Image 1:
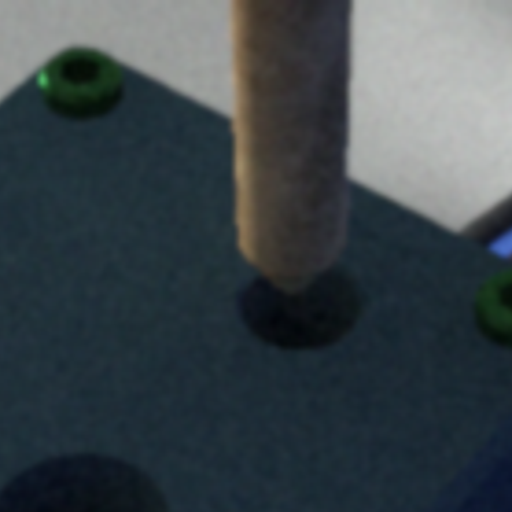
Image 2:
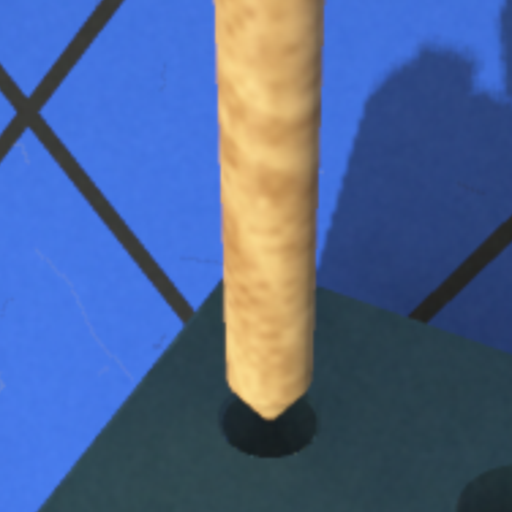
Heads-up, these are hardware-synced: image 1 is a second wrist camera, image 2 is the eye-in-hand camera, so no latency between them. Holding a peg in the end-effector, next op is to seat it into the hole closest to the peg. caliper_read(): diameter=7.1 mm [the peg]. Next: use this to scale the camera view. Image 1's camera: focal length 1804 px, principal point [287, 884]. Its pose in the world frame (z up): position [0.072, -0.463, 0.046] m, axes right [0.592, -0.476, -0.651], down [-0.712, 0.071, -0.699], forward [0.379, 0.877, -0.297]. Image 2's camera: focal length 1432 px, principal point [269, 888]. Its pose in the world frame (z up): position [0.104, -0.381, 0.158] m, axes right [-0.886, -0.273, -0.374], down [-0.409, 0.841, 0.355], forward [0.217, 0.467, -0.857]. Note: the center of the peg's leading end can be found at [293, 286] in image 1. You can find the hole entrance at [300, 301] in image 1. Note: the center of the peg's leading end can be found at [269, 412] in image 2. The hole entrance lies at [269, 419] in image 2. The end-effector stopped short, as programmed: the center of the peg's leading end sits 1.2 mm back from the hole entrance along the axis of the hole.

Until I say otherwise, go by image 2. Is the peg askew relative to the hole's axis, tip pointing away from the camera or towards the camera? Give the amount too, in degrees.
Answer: 0.4° away
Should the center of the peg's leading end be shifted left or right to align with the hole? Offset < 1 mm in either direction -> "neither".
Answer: neither
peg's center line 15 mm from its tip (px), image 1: [291, 98]
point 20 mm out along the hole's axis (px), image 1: [302, 45]
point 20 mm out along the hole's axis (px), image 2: [269, 216]
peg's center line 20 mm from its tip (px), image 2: [269, 208]
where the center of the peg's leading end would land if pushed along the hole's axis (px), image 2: [269, 423]
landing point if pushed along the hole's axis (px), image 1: [293, 300]
